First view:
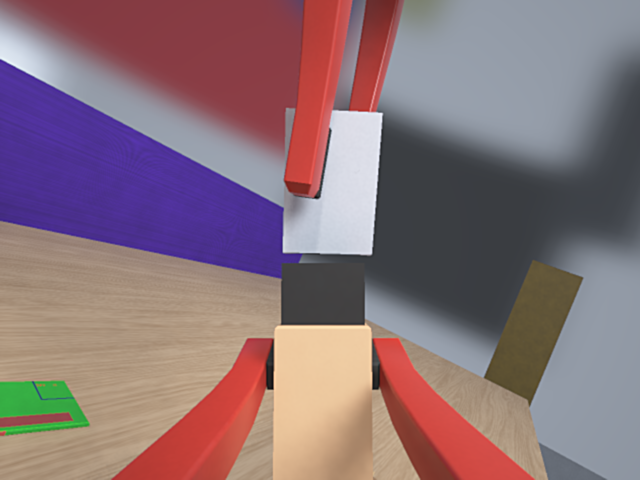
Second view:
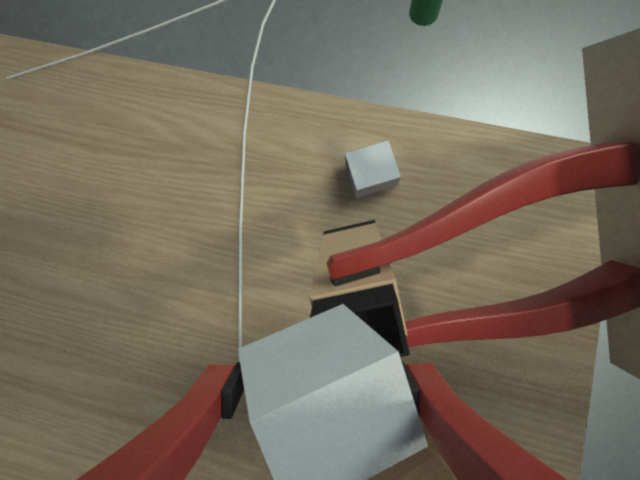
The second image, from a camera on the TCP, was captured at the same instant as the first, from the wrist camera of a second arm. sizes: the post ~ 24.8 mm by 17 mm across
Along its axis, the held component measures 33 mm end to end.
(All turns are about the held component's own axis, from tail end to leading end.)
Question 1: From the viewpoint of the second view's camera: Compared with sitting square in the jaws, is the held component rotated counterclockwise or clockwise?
Counterclockwise

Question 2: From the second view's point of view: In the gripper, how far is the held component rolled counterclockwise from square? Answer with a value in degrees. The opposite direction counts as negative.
19

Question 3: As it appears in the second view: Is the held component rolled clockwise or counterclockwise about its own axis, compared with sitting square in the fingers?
Counterclockwise

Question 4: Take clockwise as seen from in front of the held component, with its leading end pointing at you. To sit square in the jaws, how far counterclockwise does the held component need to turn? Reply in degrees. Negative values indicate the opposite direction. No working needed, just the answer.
19
